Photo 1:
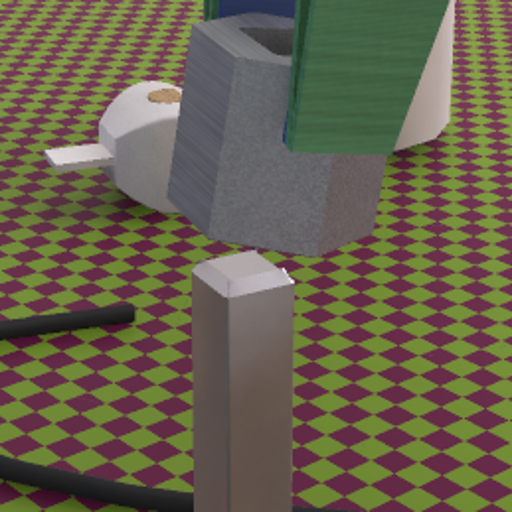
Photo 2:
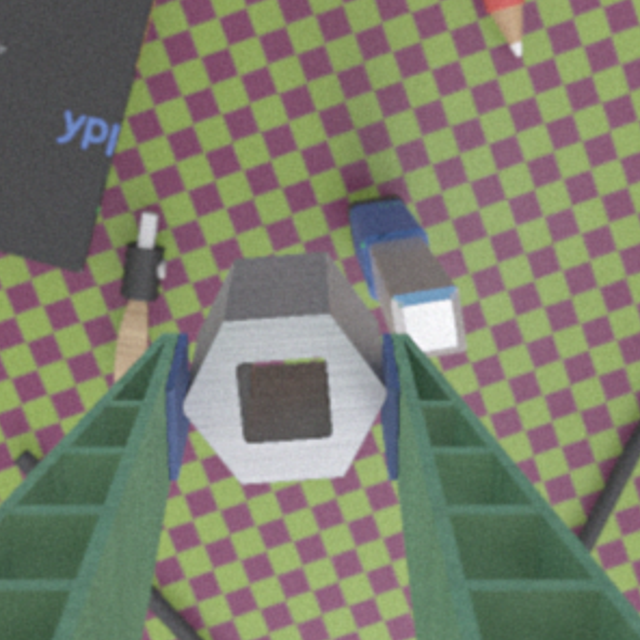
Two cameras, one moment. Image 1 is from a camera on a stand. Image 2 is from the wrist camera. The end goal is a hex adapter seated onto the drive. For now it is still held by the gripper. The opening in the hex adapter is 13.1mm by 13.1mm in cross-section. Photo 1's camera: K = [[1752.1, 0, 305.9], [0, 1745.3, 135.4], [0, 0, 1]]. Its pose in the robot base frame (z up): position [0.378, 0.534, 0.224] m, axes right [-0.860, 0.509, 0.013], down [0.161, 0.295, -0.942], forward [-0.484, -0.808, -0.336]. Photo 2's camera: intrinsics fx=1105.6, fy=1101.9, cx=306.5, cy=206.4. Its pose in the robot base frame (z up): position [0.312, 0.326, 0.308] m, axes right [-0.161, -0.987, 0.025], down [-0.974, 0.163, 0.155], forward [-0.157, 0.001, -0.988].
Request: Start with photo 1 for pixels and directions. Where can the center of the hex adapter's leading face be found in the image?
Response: [269, 217]
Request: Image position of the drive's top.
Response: [242, 264]
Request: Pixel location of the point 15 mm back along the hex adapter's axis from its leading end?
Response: [285, 118]
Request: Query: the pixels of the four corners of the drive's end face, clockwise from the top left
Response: [198, 259], [255, 247], [287, 269], [229, 283]
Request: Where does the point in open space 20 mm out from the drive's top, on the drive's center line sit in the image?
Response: [242, 147]
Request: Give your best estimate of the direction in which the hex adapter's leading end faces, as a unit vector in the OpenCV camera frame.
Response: [-0.16, 0.94, 0.30]
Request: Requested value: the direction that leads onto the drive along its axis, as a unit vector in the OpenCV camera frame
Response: [-0.01, 0.94, 0.34]
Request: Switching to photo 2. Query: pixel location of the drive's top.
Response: [430, 326]
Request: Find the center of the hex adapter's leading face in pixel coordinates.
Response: [287, 327]
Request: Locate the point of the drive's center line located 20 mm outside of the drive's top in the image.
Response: [446, 358]
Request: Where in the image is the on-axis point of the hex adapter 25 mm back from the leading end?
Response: [284, 397]
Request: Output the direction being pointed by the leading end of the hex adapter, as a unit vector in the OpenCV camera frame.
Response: [0.00, -0.30, 0.95]
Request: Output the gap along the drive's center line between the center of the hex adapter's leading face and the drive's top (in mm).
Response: 19 mm
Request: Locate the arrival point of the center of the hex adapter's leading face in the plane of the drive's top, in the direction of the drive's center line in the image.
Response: [286, 299]
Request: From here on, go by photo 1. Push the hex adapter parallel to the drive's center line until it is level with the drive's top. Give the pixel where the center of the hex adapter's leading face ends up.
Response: [268, 338]
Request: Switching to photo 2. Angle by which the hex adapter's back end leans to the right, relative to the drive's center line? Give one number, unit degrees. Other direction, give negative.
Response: -4
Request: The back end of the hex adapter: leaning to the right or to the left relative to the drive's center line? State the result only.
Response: Left
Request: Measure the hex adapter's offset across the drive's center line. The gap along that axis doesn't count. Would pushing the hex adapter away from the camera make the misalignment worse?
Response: No
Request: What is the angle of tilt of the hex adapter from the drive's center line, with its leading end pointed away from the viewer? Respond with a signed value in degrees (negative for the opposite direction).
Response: -8
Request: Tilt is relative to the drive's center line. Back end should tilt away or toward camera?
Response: toward
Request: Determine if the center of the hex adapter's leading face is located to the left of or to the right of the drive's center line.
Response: Left
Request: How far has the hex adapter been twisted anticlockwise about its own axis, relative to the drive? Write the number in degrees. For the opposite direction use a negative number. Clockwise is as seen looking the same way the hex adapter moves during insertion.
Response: -4
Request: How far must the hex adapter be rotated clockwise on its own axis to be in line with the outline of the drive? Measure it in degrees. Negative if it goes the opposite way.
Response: -4
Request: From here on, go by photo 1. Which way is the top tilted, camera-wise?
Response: Away from the camera.
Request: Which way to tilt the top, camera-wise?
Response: Toward the camera.
